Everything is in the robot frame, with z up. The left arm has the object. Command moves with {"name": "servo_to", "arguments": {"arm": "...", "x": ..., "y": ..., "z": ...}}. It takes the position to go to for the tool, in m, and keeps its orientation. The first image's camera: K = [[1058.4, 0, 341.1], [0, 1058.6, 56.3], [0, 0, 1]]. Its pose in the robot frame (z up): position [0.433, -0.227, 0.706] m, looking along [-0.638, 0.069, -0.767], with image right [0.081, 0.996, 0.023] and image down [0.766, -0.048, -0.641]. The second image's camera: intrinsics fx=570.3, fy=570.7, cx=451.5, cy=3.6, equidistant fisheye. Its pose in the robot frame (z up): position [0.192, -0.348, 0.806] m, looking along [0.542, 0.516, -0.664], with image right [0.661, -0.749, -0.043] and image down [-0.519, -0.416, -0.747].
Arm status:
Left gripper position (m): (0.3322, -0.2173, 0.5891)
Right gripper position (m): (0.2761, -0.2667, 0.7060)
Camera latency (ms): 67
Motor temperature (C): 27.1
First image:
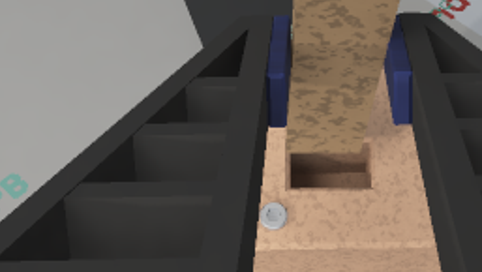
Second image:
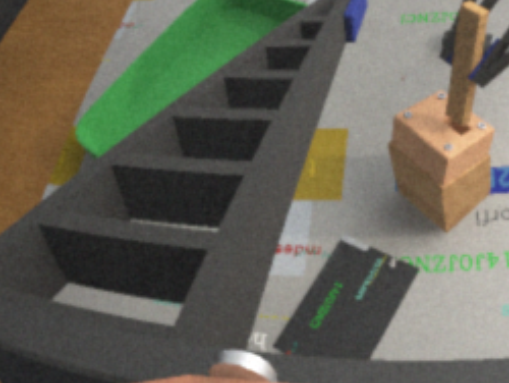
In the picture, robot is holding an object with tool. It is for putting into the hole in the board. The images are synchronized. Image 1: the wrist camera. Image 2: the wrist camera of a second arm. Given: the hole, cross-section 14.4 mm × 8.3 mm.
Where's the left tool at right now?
(0.3322, -0.2173, 0.5891)
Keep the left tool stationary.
{"name": "servo_to", "arguments": {"arm": "left", "x": 0.3322, "y": -0.2173, "z": 0.5891}}
